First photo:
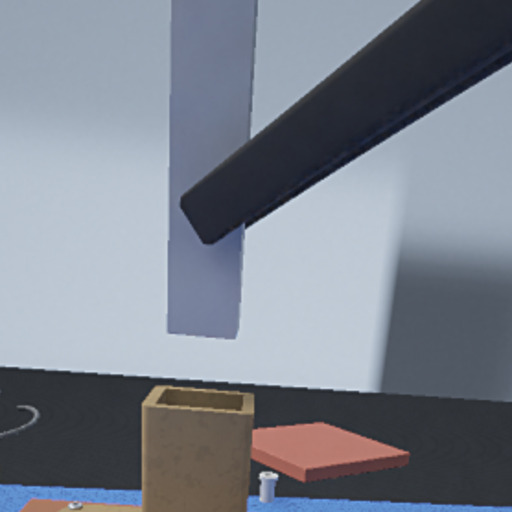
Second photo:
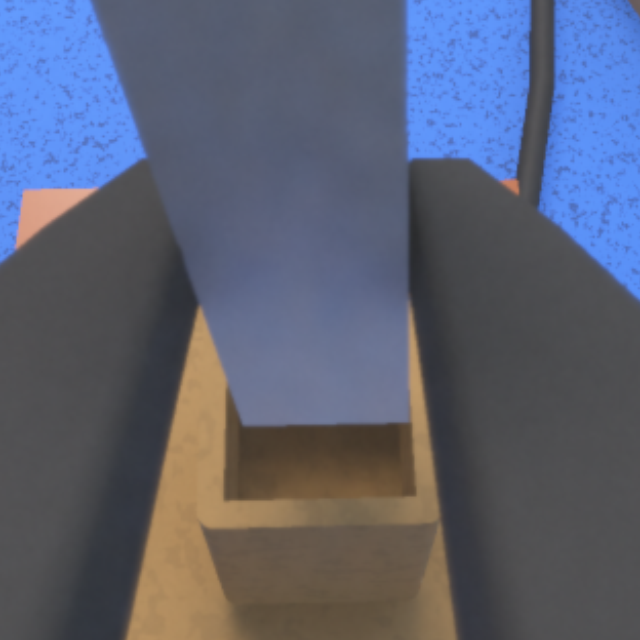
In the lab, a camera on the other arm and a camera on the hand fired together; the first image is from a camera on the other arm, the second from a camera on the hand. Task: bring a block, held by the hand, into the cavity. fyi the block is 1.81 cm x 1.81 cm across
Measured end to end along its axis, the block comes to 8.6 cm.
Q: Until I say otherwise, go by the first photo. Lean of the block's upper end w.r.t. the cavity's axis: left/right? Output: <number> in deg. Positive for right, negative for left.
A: -0.2

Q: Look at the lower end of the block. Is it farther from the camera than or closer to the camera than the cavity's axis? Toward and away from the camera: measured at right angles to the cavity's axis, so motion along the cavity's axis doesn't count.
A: farther

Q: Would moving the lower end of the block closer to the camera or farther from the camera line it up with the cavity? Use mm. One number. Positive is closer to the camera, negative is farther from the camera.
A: 1.1
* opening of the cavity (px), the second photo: (318, 405)
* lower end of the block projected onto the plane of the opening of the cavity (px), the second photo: (326, 405)
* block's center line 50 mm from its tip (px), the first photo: (212, 121)
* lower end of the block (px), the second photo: (326, 347)
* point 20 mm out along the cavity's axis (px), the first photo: (204, 326)
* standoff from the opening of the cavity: 18.5 mm
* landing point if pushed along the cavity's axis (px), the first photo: (202, 398)
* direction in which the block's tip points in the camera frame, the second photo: [0.06, 0.55, 0.84]

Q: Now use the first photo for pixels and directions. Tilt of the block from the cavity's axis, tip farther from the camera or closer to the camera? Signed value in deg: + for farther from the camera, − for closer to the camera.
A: 3.4

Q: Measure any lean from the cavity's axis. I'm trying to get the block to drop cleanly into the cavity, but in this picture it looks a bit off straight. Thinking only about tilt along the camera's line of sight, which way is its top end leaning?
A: Toward the camera
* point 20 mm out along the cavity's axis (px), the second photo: (316, 342)
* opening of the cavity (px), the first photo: (201, 399)
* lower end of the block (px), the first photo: (204, 331)
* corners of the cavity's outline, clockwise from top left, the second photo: (227, 322), (405, 318), (416, 496), (223, 501)
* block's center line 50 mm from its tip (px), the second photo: (286, 93)

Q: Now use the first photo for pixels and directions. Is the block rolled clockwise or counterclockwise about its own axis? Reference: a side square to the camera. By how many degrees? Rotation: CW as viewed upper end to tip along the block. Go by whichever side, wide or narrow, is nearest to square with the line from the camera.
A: clockwise, 5.1°
